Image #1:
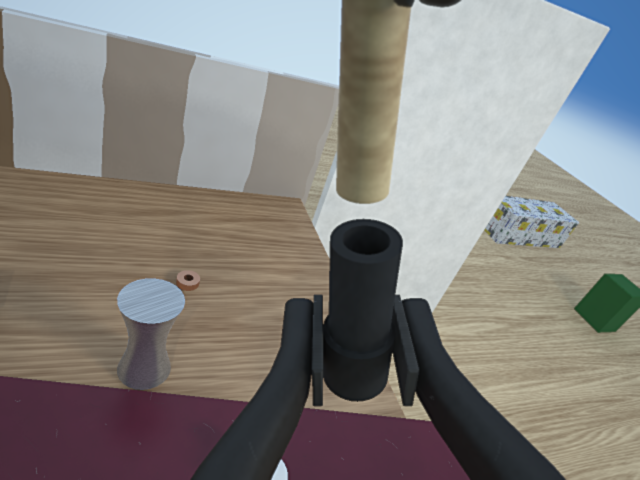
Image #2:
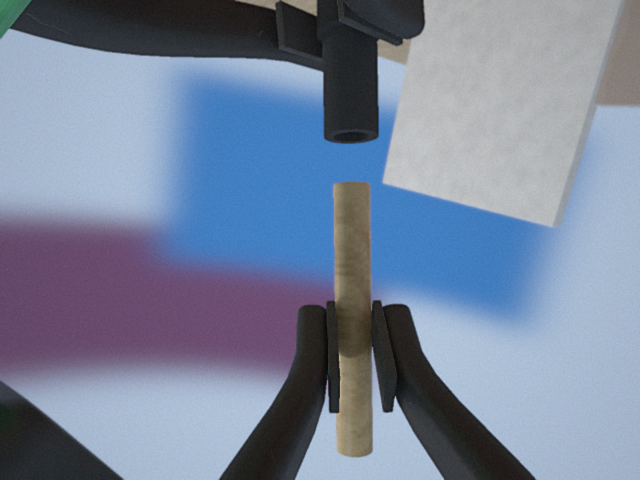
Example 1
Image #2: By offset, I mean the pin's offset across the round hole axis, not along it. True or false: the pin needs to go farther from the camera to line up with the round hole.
True
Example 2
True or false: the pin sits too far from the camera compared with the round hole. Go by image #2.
False
